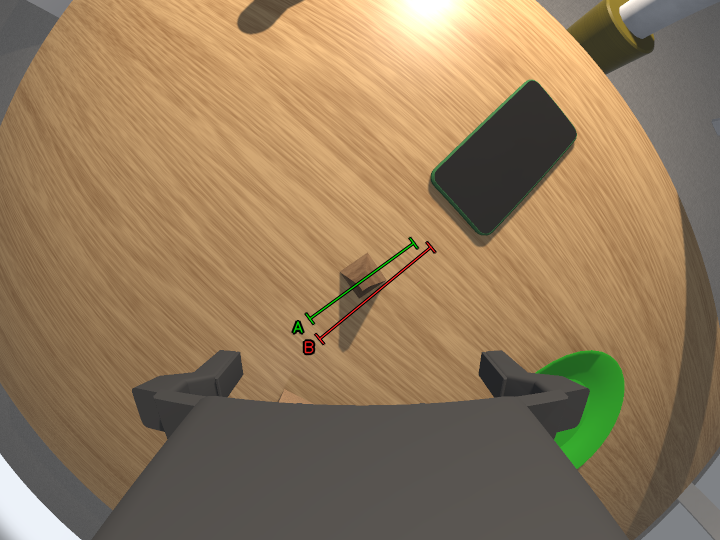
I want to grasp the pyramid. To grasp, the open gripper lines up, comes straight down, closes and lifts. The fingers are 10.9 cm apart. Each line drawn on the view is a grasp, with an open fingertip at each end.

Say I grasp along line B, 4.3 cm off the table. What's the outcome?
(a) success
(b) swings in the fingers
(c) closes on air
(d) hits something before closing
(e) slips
c

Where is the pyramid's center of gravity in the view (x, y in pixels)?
[363, 278]
